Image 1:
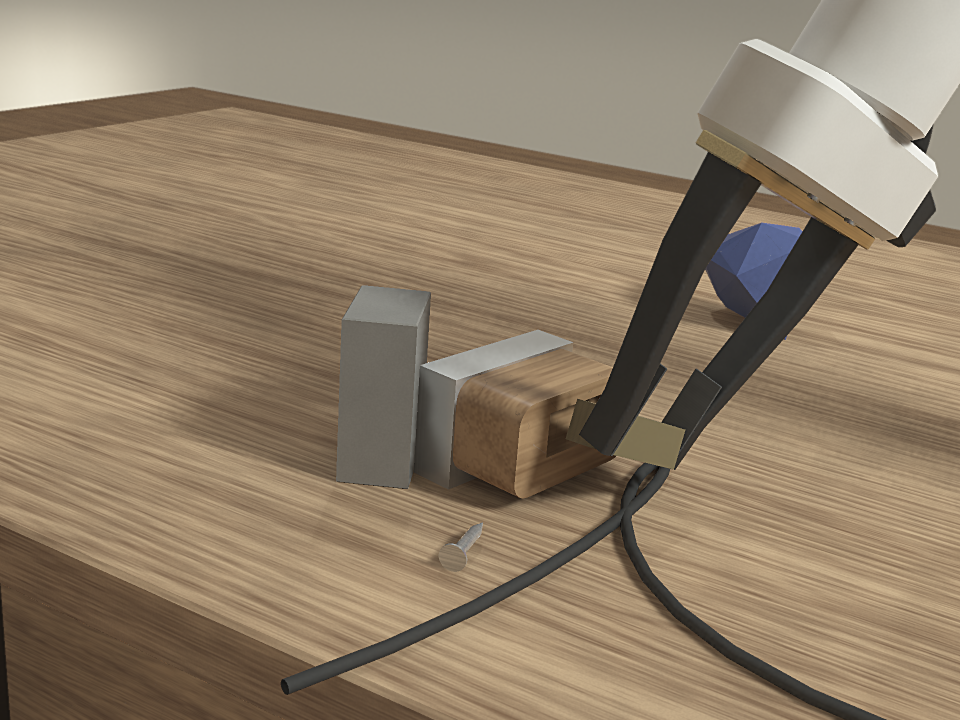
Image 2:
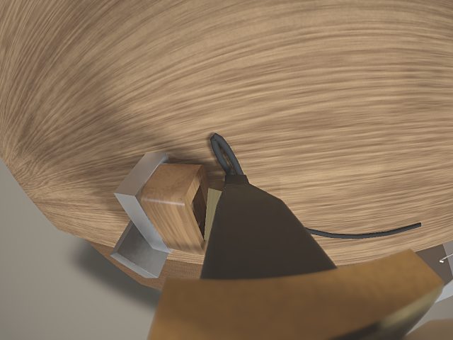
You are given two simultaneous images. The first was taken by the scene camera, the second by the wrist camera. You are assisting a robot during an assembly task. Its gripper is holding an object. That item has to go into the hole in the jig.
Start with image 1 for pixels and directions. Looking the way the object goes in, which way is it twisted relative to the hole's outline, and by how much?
Clockwise, 23°
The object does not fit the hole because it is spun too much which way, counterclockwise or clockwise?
clockwise
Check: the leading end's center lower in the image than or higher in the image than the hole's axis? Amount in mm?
higher, 1 mm
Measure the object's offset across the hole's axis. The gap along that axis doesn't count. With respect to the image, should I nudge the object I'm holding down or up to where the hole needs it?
down
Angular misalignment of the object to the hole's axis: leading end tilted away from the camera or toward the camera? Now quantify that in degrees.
away, 9°
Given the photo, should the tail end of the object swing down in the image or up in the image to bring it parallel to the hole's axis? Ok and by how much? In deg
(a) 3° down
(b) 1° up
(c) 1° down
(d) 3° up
a
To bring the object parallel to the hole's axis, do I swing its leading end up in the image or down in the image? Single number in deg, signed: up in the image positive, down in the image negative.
+3
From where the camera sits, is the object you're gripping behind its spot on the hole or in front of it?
Behind
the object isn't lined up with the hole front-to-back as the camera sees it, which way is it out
back, away from the camera
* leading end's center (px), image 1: (604,427)
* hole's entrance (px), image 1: (582,422)
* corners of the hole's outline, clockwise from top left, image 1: (550,413), (617,388), (612,430), (546,458)
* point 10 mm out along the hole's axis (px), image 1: (601,430)
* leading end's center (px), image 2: (210,210)
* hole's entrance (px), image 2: (202,215)
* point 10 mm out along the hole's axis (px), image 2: (215,216)
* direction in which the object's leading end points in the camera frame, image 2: [-0.94, -0.21, 0.27]
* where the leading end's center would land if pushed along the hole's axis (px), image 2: (201,209)
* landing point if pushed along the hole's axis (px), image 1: (590,421)
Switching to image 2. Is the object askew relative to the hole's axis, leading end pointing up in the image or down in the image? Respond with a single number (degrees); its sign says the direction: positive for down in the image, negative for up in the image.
-9
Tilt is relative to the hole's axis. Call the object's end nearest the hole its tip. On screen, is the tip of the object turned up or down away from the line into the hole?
up
